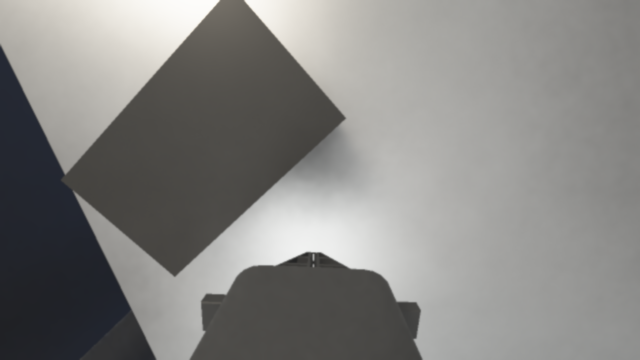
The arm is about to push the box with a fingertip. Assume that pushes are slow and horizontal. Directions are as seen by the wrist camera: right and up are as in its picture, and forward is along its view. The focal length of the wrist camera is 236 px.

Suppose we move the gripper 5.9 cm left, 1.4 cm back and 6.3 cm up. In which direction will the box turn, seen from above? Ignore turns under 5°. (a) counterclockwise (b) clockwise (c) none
c

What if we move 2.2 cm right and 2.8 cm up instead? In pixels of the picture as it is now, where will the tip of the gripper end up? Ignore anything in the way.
[346, 213]

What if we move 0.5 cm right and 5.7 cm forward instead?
[320, 235]

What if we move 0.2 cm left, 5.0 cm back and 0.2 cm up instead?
[305, 285]

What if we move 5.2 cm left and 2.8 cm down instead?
[235, 297]
